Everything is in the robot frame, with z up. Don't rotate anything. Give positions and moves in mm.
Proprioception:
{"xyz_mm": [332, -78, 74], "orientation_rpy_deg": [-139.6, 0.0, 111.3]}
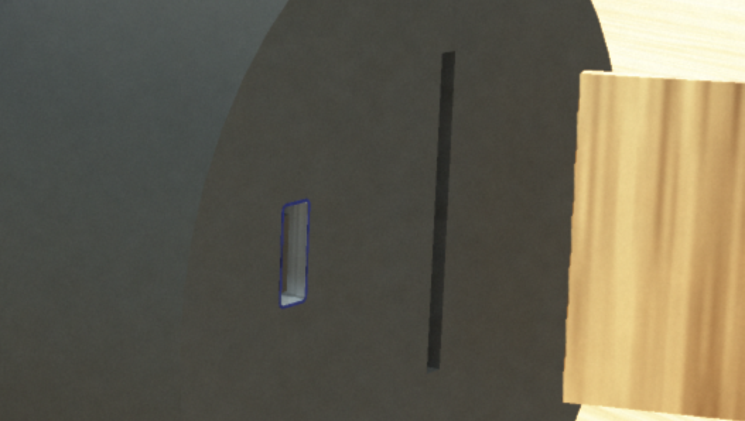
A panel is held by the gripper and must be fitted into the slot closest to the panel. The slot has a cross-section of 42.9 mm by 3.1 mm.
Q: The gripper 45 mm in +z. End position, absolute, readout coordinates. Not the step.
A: [332, -78, 119]
